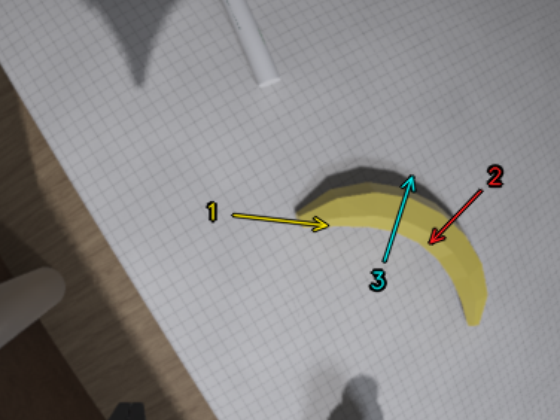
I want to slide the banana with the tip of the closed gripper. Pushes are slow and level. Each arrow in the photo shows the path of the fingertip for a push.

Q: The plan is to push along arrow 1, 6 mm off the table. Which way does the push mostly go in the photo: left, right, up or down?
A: right

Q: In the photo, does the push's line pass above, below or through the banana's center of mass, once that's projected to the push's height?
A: Through it

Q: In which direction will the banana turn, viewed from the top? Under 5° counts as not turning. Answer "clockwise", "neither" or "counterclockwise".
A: neither
